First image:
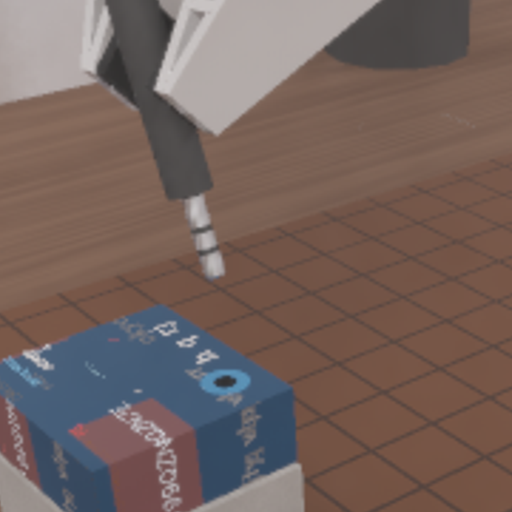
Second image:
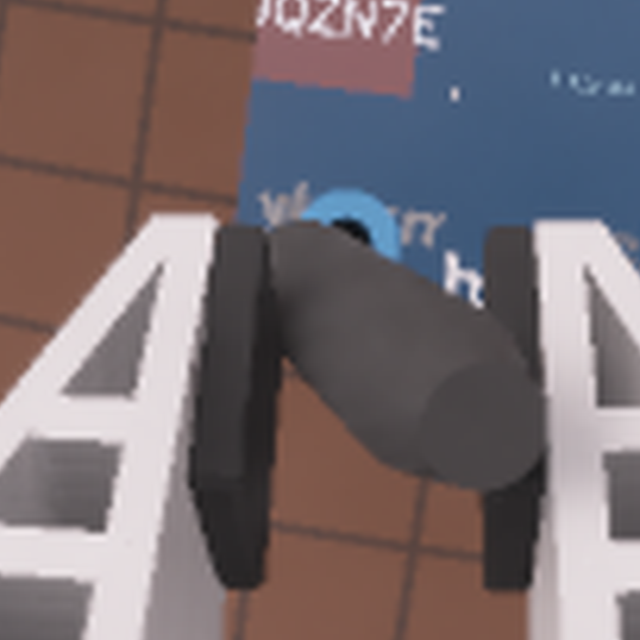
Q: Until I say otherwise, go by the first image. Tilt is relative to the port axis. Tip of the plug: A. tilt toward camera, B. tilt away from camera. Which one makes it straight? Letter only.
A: B
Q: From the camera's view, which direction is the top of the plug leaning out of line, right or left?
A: Left
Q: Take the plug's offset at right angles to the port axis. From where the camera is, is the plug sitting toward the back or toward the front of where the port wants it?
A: front
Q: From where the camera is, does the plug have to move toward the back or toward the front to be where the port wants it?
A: back
